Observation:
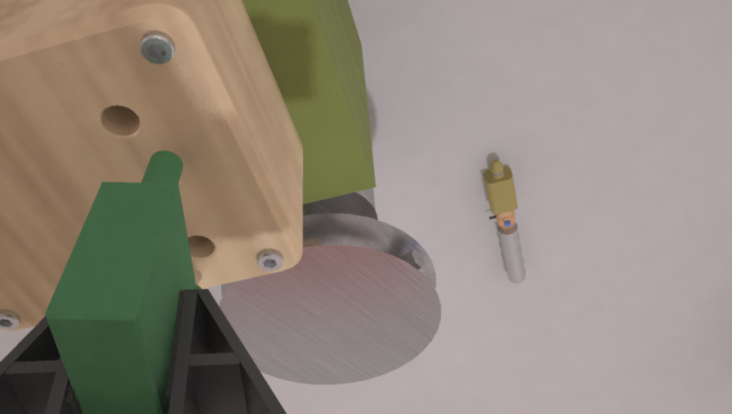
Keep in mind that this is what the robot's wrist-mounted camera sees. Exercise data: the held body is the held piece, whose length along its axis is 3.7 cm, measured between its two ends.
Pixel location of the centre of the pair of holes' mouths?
(162, 190)

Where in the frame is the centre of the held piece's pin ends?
(179, 230)

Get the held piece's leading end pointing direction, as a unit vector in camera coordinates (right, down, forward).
[0.00, -0.64, 0.76]

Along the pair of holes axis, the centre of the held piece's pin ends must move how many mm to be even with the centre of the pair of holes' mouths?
2.3 mm

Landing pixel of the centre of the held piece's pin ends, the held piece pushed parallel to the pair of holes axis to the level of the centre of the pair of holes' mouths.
(181, 221)

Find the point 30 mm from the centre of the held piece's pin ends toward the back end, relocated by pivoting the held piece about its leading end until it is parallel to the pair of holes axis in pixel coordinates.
(153, 386)

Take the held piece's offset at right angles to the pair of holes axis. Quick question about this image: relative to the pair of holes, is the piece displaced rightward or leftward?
It's displaced rightward.

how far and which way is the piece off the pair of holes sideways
3.9 mm right

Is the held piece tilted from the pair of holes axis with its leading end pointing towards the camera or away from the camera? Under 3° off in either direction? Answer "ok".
ok

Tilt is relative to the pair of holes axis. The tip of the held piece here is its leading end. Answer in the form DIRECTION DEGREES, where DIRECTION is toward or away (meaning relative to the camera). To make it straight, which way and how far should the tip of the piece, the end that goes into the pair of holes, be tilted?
toward 2

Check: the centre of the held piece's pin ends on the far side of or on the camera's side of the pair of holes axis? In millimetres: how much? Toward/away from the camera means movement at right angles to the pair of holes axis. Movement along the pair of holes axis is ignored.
far side, 6.2 mm

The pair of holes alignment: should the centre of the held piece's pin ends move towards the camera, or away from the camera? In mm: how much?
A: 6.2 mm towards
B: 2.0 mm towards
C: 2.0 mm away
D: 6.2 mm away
A

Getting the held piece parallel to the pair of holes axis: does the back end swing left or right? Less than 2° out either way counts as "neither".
right

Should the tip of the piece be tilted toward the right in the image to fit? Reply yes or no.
no

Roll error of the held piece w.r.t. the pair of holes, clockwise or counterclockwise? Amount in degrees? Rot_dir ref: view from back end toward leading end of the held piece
clockwise, 16°

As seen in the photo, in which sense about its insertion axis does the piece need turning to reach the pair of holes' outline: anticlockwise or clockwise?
anticlockwise
